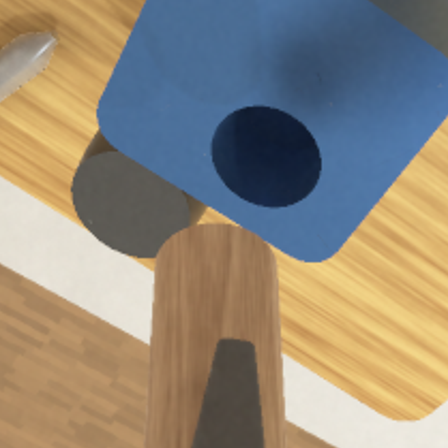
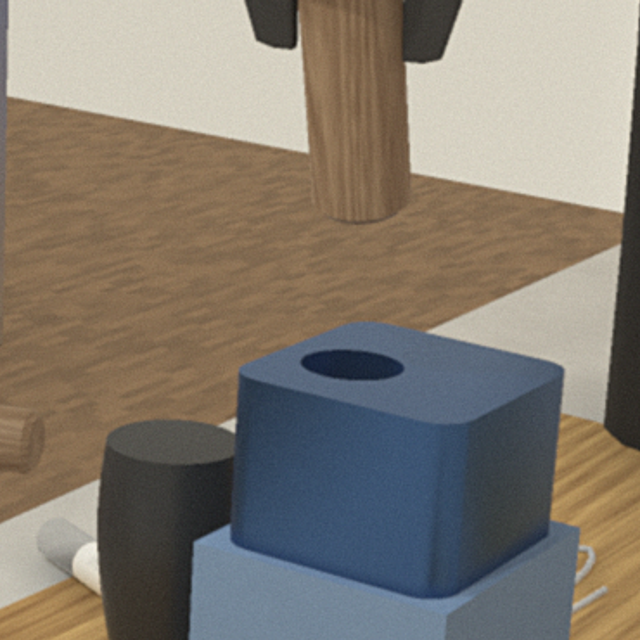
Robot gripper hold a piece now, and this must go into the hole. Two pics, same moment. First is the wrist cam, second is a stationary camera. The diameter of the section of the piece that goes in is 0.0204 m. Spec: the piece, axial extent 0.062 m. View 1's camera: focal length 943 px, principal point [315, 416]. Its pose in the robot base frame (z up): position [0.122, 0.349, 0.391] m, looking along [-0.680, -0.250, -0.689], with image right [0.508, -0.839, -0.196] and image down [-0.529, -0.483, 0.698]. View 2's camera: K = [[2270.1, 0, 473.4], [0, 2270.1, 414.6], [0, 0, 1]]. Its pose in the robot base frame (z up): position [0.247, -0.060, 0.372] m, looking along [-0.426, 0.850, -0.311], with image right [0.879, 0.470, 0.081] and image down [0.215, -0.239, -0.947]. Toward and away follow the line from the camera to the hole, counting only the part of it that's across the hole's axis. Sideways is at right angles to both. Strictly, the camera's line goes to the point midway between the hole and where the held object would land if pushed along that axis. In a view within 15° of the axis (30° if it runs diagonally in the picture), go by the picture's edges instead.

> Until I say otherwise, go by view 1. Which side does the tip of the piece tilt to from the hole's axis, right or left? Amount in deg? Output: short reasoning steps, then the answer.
Tip at [216, 261]
10 mm back along its center line: [216, 303]
If it were straight, that would be at [200, 297]
The difference has a component of 17.5 px right
At about 6.25 px/mm, that's 17.5 / 6.25 = 2.8 mm
Its rear end leans asin(2.8 / 10) = 16° that way, so its tip points left
Final answer: left, 16°

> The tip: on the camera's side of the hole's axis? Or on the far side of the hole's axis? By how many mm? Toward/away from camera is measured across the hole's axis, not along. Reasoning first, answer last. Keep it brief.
View 1: tip at [216, 261], hole at [265, 158]
View 2: tip at [362, 205], hole at [352, 364]
Let g be the gap along the axis, d the offset away from view 1's camera, and s the offset to the right in view 1
s ≈ -0.3 mm
In view 1 it looks 18.8 mm out along the axis: 0.55 g + 0.84 d = 18.8
In view 2 it looks 32.7 mm out along the axis: 0.96 g + 0.11 d - 0.27 s = 32.7
Solving: g = 34.0 mm, d = 0.1 mm
Final answer: far side, 0.1 mm

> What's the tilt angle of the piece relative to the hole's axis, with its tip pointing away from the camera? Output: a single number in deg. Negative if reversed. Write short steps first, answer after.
Tip at [216, 261]
10 mm back along its center line: [216, 303]
If it were straight, that would be at [200, 297]
The difference has a component of 0.2 px away from the camera
At about 4.58 px/mm, that's 0.2 / 4.58 = 0.0 mm
Its rear end leans asin(0.0 / 10) = 0° that way
Final answer: 0
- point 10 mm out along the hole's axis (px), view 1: [253, 186]
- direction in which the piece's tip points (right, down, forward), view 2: [0.02, 0.84, 0.55]
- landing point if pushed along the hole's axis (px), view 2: [351, 364]
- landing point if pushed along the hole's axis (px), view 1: [263, 159]
